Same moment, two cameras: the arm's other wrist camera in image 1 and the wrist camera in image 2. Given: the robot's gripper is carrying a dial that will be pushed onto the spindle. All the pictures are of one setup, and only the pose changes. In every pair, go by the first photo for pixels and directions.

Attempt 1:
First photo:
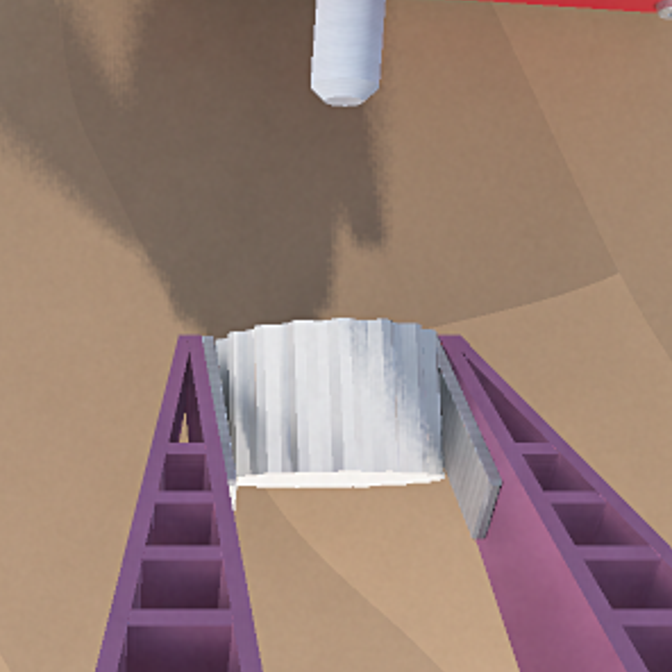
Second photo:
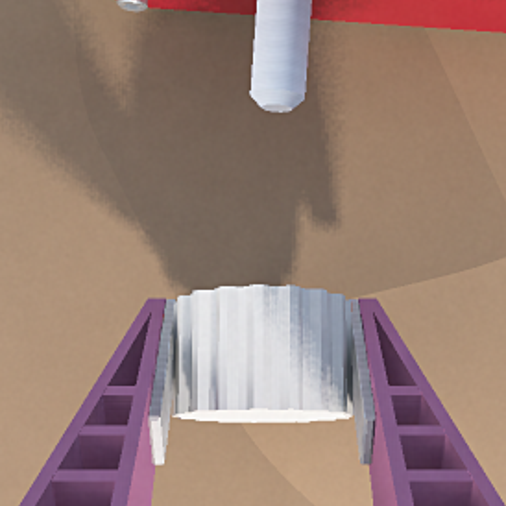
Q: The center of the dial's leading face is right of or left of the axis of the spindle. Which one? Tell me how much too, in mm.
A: 0 mm
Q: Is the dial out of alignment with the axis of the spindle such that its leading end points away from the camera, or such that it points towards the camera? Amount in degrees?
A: 9 degrees away
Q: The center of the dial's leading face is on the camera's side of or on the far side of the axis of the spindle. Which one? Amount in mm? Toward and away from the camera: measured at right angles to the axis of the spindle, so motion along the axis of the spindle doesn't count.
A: 1 mm to the far side
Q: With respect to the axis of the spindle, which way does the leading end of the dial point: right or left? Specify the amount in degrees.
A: 6 degrees left
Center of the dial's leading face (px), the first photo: [324, 341]
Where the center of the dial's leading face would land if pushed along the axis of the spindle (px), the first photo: [341, 103]

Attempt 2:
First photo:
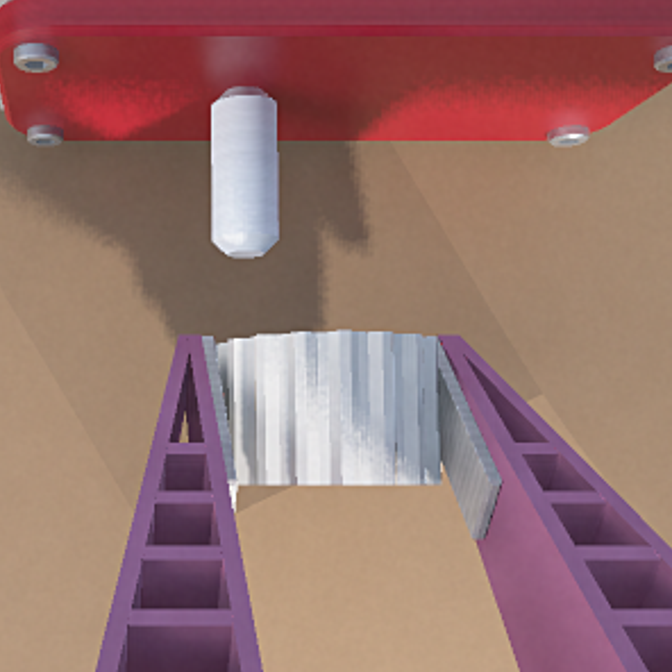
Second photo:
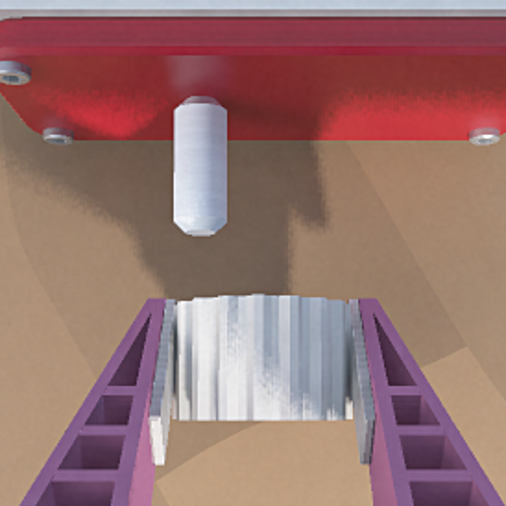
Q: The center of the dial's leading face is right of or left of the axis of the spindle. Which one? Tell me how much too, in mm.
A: 10 mm right
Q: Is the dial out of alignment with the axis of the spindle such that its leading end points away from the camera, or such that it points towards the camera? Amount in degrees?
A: 0 degrees
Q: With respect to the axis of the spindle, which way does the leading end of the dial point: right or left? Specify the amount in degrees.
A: 0 degrees
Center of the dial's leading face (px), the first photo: [324, 344]
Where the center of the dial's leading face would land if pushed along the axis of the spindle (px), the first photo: [322, 254]

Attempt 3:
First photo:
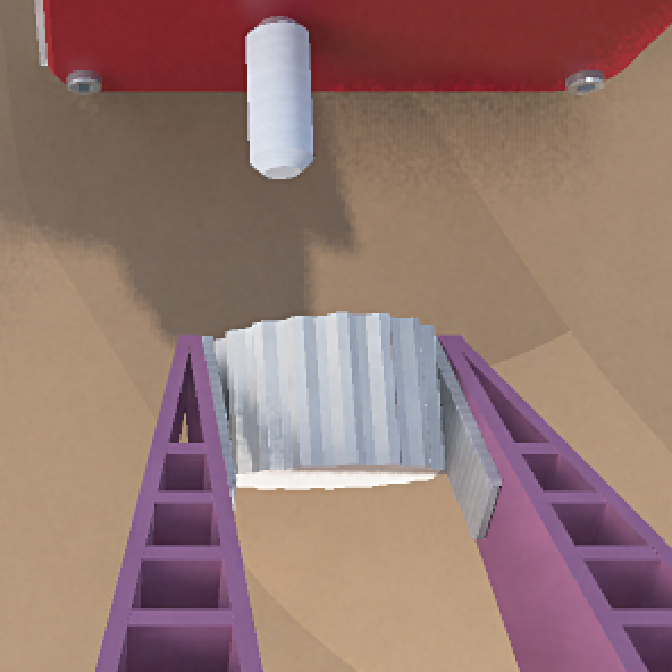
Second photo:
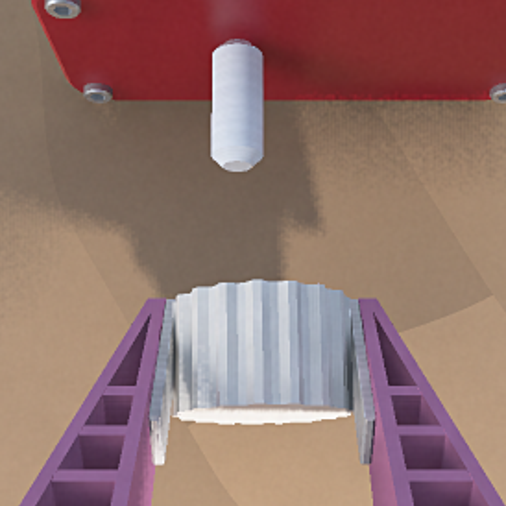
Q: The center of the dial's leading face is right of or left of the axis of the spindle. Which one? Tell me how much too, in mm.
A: 4 mm right
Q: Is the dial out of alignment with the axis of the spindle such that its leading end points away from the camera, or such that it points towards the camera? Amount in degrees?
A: 1 degree away
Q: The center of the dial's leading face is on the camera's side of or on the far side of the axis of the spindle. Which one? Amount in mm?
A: 1 mm to the camera's side
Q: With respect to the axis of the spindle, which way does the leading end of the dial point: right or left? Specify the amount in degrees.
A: 1 degree left
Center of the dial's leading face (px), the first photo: [322, 340]
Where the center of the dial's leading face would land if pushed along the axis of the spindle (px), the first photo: [315, 167]

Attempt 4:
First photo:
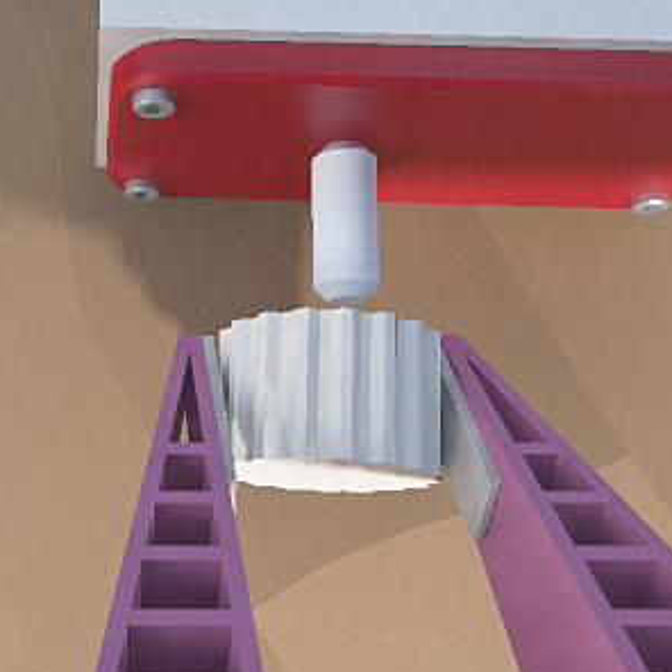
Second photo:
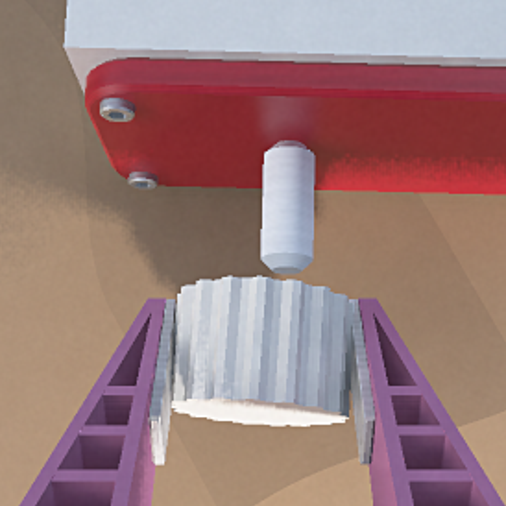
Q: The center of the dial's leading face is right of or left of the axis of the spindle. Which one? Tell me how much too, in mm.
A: 2 mm left
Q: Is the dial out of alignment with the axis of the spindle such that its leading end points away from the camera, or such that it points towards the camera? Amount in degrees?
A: 3 degrees away
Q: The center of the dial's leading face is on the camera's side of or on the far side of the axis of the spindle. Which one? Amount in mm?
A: 4 mm to the camera's side
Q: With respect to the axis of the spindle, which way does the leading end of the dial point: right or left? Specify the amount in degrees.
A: 2 degrees right
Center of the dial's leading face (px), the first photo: [327, 339]
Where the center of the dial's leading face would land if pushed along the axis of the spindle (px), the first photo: [327, 294]

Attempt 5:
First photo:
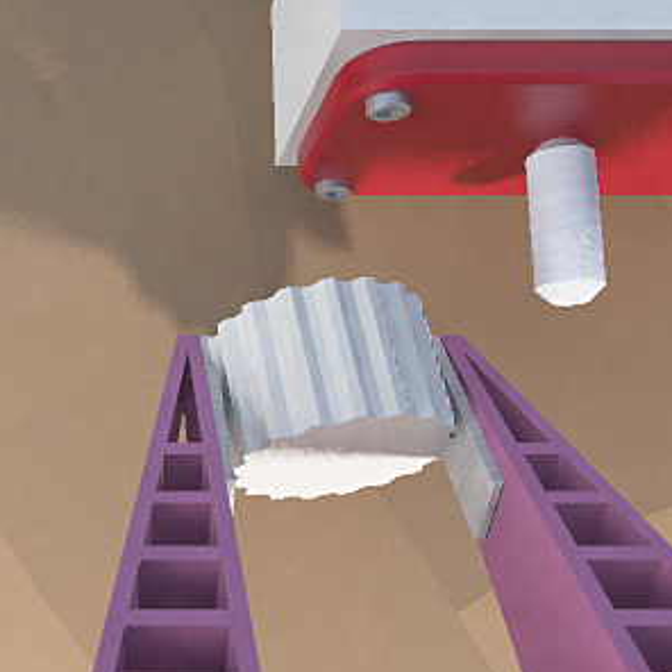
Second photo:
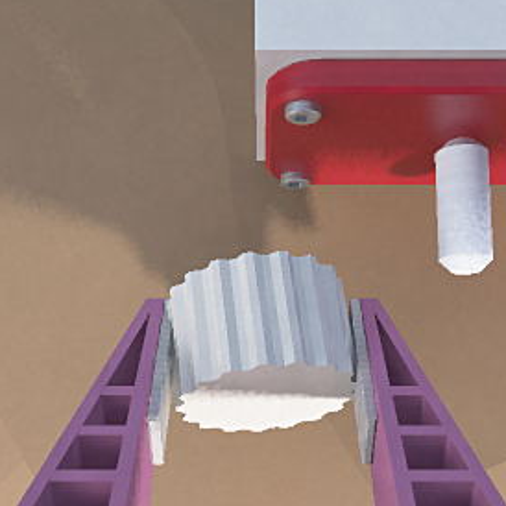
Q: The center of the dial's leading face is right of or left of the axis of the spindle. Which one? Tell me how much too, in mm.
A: 32 mm left
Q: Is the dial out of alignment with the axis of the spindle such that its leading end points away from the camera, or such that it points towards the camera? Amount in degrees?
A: 13 degrees away
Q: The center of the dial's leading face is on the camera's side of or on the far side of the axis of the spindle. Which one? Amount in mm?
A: 11 mm to the camera's side
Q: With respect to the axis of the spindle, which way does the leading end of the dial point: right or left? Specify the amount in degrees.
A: 11 degrees left
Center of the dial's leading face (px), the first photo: [312, 332]
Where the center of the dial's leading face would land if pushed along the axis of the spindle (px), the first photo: [311, 300]
